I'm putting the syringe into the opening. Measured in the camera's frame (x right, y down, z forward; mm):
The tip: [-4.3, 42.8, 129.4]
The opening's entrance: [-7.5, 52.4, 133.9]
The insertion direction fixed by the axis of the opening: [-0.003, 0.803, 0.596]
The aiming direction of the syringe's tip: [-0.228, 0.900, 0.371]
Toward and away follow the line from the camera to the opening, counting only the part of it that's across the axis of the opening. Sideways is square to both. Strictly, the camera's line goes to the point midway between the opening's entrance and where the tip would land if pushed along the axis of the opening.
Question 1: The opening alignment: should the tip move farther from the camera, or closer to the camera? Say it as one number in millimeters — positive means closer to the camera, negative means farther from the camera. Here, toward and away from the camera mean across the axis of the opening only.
+1.9
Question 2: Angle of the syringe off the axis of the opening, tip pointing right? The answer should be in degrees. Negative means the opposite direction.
-14
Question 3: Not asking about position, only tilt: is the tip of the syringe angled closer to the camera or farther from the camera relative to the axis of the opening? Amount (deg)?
closer, 13°
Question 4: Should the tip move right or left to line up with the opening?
left
